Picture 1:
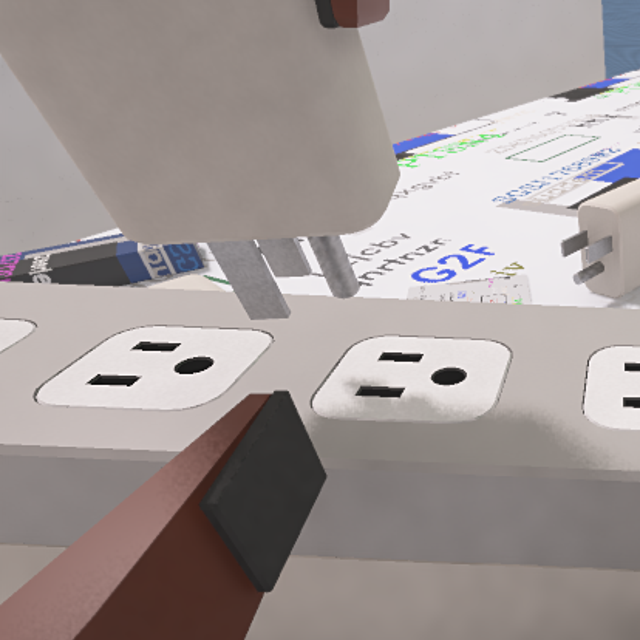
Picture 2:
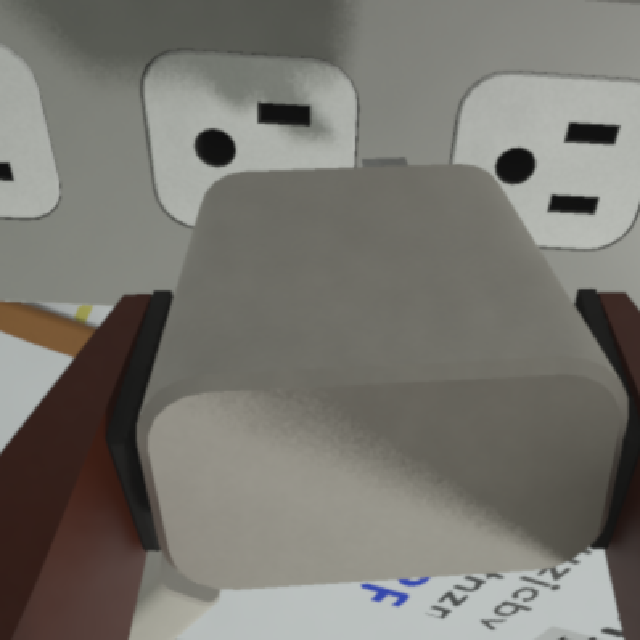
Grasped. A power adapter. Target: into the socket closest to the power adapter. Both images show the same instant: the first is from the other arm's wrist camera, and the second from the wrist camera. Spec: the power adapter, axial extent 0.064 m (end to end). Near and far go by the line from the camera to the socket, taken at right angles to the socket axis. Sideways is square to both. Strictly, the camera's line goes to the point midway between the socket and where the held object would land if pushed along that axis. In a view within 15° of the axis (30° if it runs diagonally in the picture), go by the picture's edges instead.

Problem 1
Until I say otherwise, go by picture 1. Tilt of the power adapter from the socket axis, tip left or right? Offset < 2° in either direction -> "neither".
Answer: Right
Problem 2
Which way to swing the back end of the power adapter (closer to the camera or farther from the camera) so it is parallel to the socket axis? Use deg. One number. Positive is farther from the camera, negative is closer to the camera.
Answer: 8
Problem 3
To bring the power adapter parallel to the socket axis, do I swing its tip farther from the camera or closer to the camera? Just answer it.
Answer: Closer
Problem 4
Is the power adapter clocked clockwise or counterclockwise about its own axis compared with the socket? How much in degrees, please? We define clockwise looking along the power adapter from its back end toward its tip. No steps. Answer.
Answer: Counterclockwise, 4°
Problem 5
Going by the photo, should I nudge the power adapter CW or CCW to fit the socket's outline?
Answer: Nudge it 4° CW.
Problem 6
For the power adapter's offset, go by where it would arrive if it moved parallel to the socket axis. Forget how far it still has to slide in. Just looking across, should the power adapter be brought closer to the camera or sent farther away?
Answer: closer
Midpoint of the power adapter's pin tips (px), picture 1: (313, 294)
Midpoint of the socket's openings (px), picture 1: (418, 374)
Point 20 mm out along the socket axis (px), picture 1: (398, 272)
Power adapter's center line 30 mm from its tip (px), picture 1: (225, 107)
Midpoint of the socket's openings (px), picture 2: (252, 150)
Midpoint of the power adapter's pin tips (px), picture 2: (348, 206)
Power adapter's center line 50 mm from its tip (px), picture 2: (374, 395)
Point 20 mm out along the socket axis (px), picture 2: (237, 217)
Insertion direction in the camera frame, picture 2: [0.00, -0.69, 0.73]
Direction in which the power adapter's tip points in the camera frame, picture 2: [-0.08, -0.55, 0.83]
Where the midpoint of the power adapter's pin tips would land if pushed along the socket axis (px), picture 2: (350, 156)
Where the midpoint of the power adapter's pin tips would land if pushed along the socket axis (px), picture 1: (335, 371)
